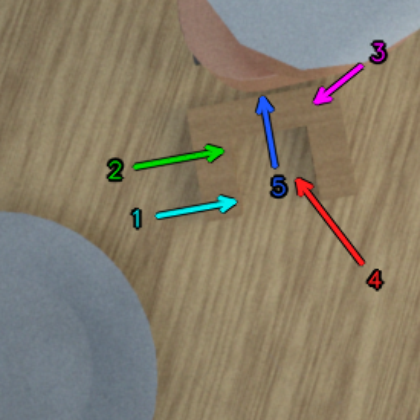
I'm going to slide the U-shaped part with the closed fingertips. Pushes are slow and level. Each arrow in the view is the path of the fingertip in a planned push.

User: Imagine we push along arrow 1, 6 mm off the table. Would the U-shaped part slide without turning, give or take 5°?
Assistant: No
